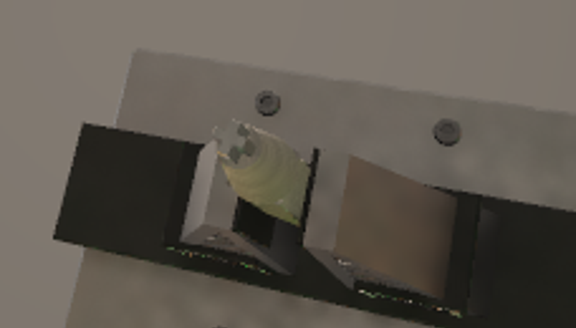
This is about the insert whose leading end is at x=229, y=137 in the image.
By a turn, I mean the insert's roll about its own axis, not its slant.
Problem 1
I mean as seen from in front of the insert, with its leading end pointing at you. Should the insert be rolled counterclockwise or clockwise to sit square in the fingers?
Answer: counterclockwise

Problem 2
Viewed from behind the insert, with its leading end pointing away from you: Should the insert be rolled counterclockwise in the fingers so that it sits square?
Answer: no

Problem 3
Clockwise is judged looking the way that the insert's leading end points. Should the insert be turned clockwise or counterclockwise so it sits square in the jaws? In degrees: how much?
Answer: 10 degrees clockwise
